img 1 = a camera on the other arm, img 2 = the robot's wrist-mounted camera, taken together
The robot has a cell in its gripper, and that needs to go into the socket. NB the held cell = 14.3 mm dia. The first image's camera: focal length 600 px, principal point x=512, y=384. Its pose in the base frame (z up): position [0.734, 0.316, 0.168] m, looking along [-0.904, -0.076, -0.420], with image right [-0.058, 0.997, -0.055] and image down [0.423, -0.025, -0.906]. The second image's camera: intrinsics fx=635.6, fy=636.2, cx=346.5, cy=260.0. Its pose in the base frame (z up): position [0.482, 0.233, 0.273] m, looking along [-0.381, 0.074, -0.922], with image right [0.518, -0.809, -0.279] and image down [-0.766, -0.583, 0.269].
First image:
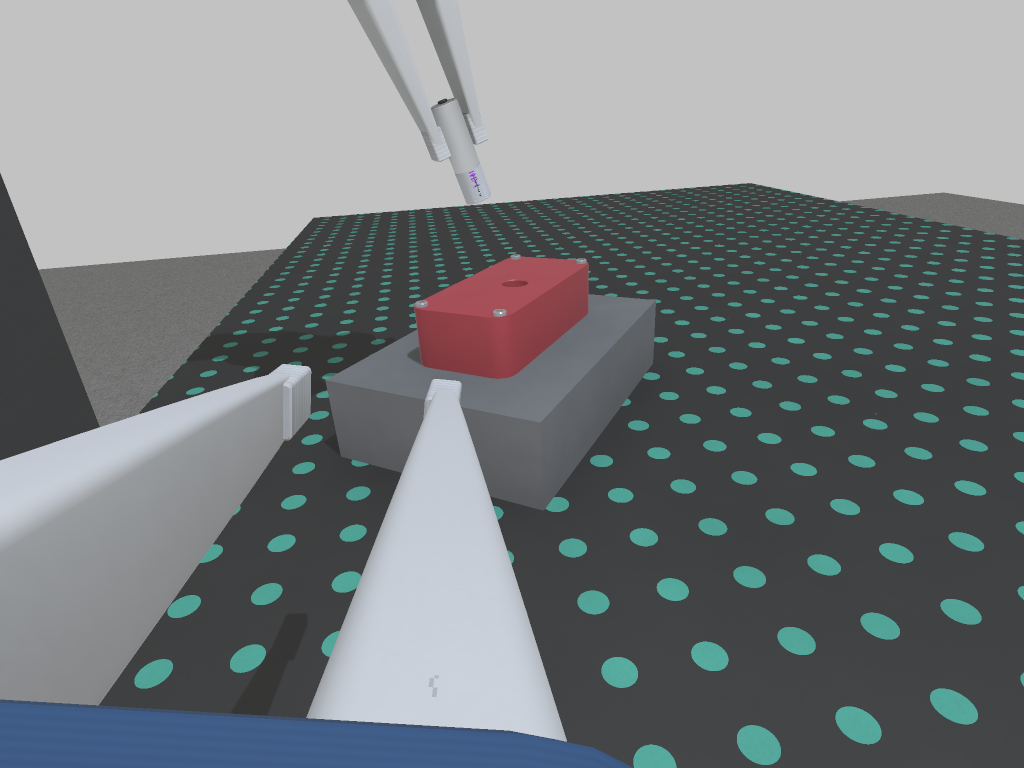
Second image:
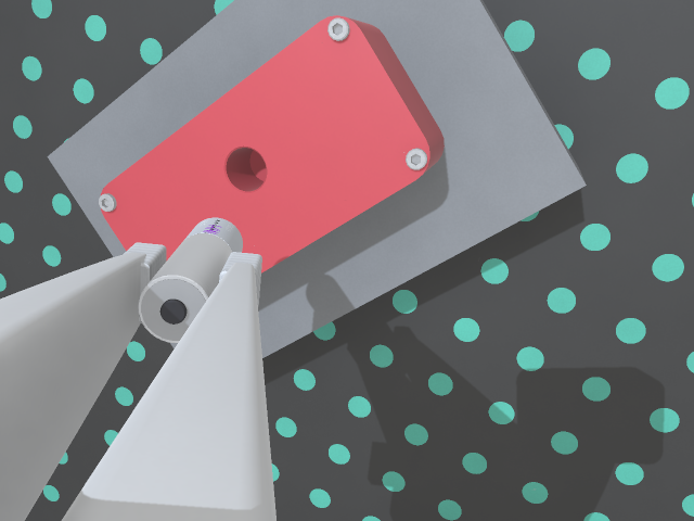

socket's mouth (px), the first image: x=514, y=283
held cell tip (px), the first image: x=478, y=199
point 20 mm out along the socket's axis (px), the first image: x=512, y=247
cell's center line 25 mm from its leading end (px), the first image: x=461, y=153
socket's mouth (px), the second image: x=245, y=170
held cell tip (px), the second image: x=216, y=243
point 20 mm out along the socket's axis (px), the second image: x=217, y=179
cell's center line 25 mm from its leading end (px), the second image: x=198, y=271
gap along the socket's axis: 45.7 mm
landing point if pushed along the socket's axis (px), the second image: x=280, y=209
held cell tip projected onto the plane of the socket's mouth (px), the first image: x=485, y=282
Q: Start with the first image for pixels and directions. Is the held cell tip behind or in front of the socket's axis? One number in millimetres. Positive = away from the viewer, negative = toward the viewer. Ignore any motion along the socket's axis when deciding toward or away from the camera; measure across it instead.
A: 6.0
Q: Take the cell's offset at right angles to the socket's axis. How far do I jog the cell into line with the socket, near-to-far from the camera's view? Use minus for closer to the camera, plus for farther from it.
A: -6.0 mm
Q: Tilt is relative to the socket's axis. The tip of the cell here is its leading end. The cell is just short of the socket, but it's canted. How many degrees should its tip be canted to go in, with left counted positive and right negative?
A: +16°
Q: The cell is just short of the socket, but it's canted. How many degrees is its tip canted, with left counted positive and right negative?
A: -16°
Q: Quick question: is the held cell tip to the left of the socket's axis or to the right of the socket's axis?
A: left
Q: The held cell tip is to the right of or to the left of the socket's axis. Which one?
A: left
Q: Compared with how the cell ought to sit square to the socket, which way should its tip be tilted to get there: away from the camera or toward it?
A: Toward it
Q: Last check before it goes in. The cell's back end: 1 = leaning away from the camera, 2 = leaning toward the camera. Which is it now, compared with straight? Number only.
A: 2
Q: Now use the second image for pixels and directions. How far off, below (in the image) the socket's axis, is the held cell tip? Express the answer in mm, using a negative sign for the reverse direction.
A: 16.7
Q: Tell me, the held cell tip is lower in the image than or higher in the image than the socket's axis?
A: lower
